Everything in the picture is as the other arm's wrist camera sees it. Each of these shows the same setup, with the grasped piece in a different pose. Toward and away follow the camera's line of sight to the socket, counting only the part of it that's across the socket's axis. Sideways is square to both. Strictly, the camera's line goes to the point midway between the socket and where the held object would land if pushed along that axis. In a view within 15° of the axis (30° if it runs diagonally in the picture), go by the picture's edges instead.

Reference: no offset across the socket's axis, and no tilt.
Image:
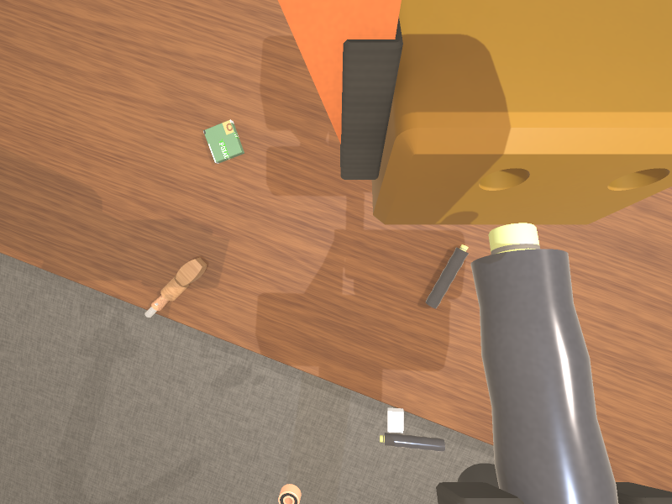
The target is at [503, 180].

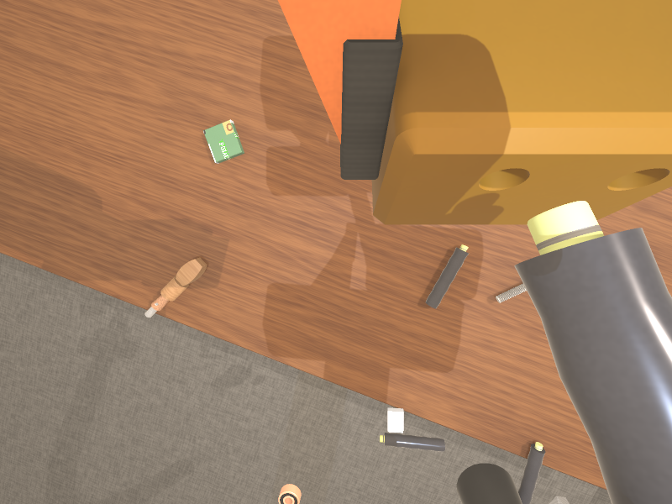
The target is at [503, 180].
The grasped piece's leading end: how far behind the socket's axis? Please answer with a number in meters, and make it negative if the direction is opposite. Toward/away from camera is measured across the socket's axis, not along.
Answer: -0.008
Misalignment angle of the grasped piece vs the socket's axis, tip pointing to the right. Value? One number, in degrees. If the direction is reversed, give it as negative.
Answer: -11.3
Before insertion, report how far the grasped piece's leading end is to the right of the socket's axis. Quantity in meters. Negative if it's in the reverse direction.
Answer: 0.005
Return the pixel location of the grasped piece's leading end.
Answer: [555, 212]
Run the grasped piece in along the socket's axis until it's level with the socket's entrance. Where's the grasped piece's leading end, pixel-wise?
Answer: [541, 143]
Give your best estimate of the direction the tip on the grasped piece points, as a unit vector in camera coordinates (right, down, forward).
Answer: [-0.24, -0.94, 0.25]

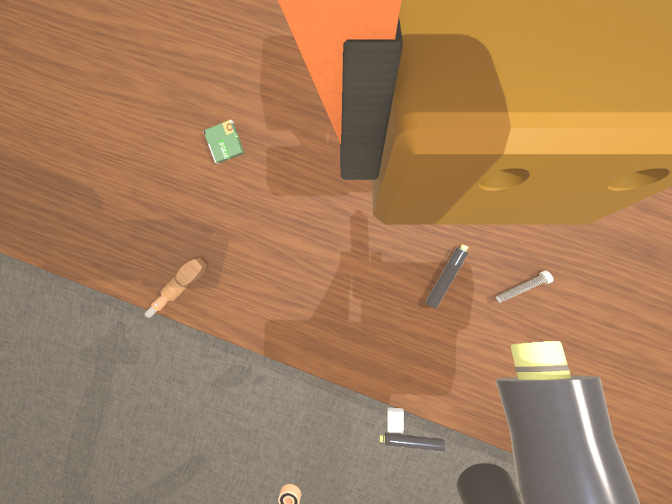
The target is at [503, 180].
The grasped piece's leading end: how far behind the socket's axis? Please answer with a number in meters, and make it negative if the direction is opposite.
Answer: 0.004
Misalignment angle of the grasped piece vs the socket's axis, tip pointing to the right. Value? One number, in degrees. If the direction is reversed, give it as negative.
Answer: -4.9
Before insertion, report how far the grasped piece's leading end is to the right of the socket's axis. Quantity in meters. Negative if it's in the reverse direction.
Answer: 0.001
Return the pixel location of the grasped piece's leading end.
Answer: [534, 343]
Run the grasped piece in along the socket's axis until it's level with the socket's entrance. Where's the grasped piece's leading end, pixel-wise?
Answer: [509, 187]
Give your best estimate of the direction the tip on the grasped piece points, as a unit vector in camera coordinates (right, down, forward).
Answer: [-0.05, -0.94, 0.34]

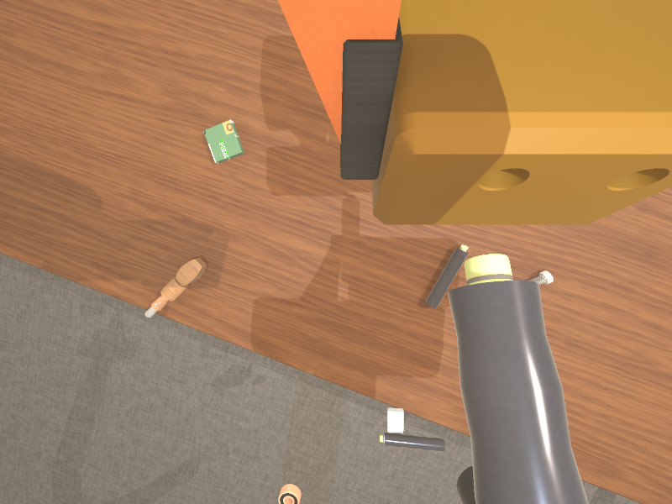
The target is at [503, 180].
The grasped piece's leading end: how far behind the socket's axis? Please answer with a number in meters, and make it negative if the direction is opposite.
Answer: 0.001
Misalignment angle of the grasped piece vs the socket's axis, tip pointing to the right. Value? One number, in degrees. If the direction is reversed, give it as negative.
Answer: -2.3
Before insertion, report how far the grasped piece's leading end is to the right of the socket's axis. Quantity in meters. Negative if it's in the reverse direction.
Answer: -0.004
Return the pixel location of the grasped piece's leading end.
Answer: [485, 259]
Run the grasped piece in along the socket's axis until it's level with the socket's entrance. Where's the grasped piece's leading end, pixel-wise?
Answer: [476, 188]
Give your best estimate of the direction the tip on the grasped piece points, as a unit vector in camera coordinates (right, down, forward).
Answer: [-0.02, -0.95, 0.32]

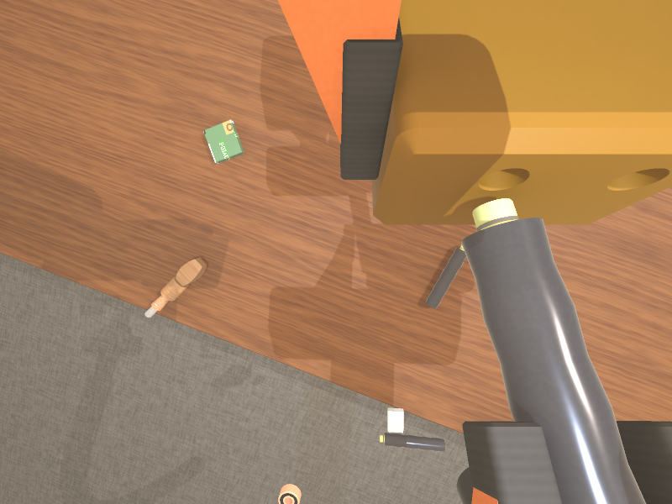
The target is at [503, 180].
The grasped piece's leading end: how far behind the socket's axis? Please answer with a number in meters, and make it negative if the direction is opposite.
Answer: 0.004
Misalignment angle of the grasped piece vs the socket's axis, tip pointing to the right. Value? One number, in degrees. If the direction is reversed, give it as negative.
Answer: -8.3
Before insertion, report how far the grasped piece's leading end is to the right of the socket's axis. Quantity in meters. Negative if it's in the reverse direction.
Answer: -0.002
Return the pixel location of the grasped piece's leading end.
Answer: [491, 206]
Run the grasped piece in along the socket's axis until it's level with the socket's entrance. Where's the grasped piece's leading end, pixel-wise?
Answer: [489, 192]
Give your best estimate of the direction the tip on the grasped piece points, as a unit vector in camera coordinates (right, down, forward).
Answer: [-0.17, -0.95, 0.26]

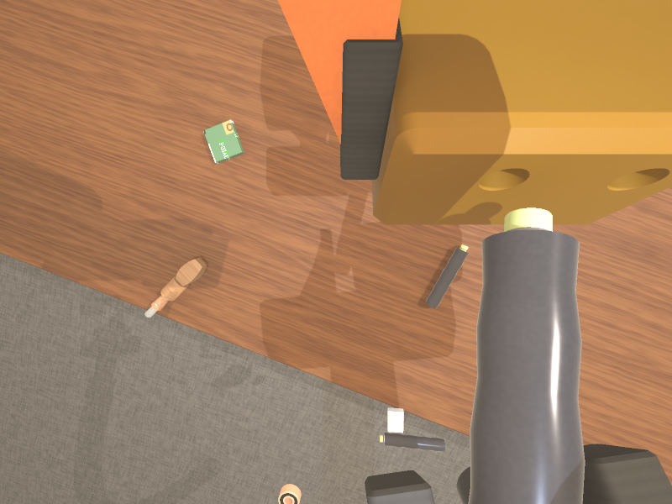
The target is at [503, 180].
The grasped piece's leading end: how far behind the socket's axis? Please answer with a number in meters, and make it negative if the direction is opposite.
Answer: 0.002
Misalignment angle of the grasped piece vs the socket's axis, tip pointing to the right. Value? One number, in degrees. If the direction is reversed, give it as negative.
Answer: 8.9
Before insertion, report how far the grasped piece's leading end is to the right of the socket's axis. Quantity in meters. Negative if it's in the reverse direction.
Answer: 0.003
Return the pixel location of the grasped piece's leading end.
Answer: [527, 216]
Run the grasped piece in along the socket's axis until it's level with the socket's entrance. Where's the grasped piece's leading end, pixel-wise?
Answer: [521, 181]
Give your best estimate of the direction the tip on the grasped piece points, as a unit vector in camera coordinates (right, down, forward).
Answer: [0.18, -0.95, 0.27]

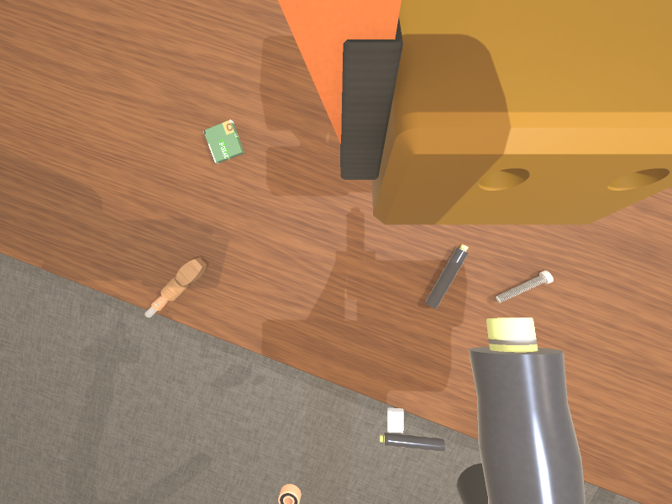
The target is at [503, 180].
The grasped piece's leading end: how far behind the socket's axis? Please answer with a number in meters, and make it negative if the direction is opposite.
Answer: 0.004
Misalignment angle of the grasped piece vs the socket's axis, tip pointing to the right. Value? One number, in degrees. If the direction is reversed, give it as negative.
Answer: 0.6
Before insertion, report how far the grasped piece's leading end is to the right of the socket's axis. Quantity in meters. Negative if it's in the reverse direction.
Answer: -0.002
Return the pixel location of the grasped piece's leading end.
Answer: [508, 317]
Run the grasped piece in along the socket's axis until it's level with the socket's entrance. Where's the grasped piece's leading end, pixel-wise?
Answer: [490, 192]
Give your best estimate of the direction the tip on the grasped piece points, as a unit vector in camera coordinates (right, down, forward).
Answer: [-0.02, -0.98, 0.21]

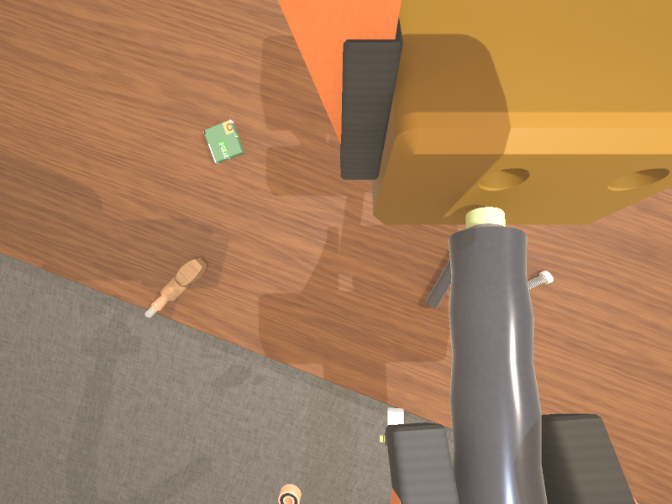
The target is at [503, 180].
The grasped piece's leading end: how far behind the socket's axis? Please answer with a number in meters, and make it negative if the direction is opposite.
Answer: 0.007
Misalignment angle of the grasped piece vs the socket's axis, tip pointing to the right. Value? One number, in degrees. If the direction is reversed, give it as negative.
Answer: 4.4
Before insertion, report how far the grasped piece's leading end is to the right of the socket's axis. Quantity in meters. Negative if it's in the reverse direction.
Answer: -0.004
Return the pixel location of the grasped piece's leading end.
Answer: [484, 214]
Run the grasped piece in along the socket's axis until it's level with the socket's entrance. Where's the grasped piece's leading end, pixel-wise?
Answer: [482, 201]
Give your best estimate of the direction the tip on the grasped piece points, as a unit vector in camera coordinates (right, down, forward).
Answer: [0.09, -0.96, 0.27]
